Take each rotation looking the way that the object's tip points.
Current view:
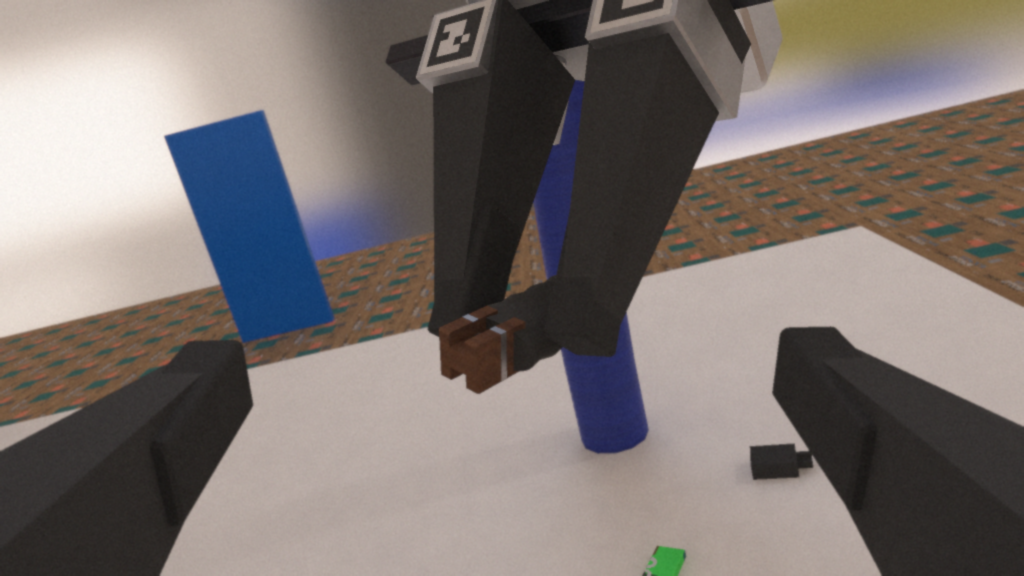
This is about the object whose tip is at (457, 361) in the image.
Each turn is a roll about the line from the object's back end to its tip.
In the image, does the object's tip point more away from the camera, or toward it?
toward
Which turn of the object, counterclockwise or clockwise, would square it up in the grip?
clockwise
